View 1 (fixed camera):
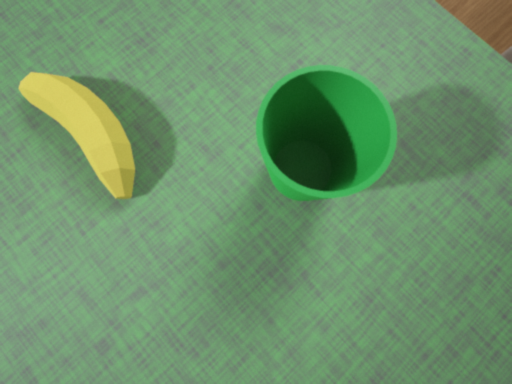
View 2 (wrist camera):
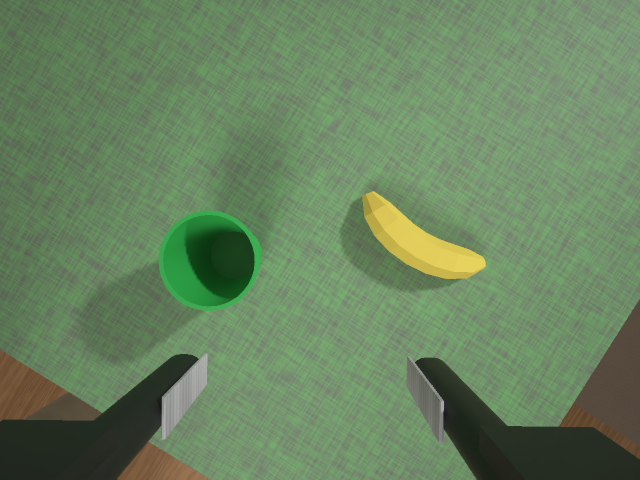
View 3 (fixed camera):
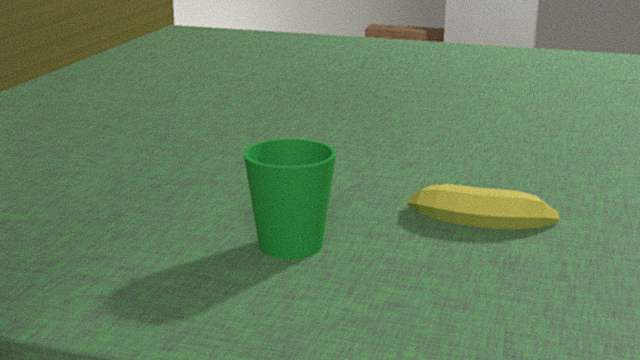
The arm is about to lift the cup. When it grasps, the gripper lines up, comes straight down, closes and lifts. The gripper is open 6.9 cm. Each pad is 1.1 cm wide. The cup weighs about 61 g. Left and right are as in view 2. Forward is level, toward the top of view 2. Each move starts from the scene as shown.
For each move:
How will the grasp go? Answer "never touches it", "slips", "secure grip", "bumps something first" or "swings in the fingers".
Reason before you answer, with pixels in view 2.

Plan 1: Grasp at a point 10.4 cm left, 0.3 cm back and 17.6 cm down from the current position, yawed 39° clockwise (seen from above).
Open fingertips: (159, 268) and (222, 320)
Their height above the table: 5.8 cm
Way in: clear.
The fingers overlap it by 2.7 cm from their tips.
They meet a corner or a slope.
That's too steep for friction to hold.
Answer: slips

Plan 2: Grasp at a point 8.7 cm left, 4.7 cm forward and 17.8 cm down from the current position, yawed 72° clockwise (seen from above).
Open fingertips: (199, 196) and (223, 274)
Their height above the table: 5.6 cm
Way in: clear.
The fingers overlap it by 2.9 cm from their tips.
Width at the pads: 0.6 cm
Once gripped, the pads press on it about 5° from head-on.
Weight: about 61 g
Center of mass: (224, 257), 3.5 cm horizontally from the middle of where it's gripped
The pads can hold that.
Answer: secure grip

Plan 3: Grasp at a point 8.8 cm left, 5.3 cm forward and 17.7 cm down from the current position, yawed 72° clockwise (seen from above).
Open fingertips: (198, 189) and (222, 266)
Their height above the table: 5.7 cm
Way in: clear.
The fingers overlap it by 2.9 cm from their tips.
Width at the pads: 0.7 cm
Once gripped, the pads press on it about 5° from head-on.
Weight: about 61 g
Center of mass: (224, 257), 3.5 cm horizontally from the middle of where it's gripped
The pads can hold that.
Answer: secure grip

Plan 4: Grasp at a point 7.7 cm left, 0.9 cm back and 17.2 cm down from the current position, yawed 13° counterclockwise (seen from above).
Open fingertips: (180, 311) and (261, 293)
Their height above the table: 6.2 cm
Way in: clear.
The fingers overlap it by 2.3 cm from their tips.
They meet a corner or a slope.
That's too steep for friction to hold.
Answer: slips

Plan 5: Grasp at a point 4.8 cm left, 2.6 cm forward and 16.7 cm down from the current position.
Open fingertips: (213, 260) and (297, 262)
Their height above the table: 6.7 cm
Way in: clear.
The fingers overlap it by 1.8 cm from their tips.
Width at the pads: 0.5 cm
Once gripped, the pads press on it head-on.
Weight: about 61 g
Center of mass: (224, 257), 3.6 cm horizontally from the middle of where it's gripped
The pads can hold that.
Answer: secure grip
